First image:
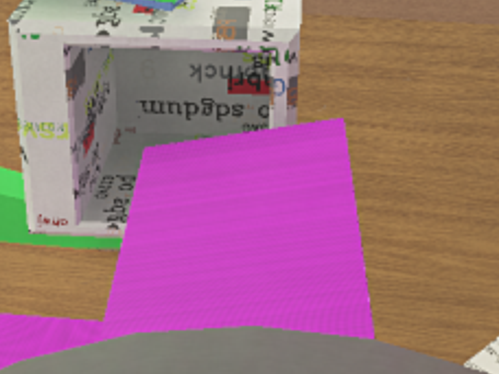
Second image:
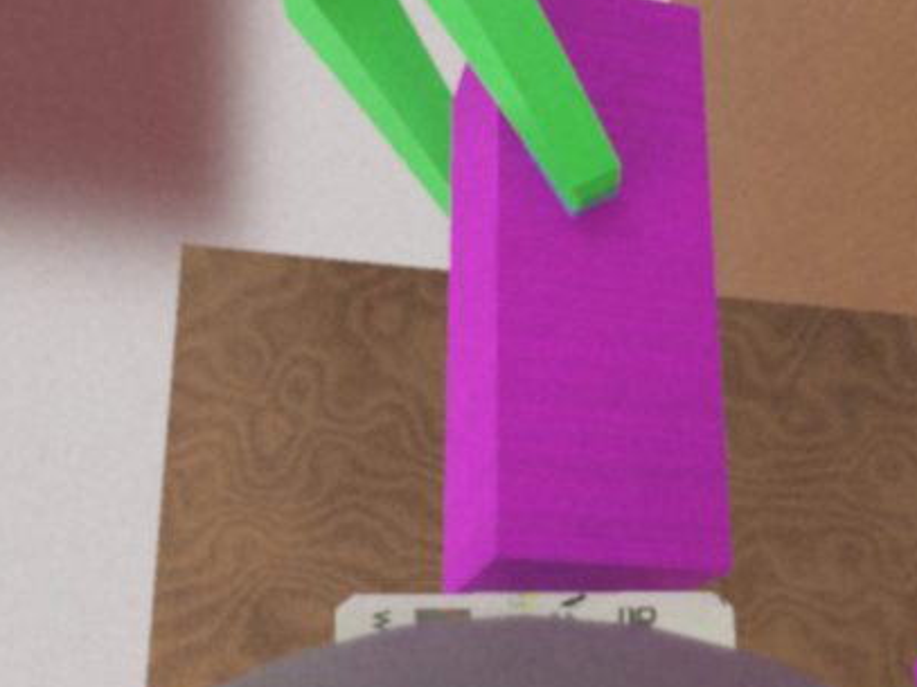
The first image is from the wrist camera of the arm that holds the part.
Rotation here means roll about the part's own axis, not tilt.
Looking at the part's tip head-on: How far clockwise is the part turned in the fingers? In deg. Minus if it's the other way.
11

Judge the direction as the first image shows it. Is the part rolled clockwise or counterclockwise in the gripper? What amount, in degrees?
counterclockwise, 11 deg

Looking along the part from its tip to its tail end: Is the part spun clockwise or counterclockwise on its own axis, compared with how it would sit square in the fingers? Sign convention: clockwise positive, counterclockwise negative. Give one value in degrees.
11
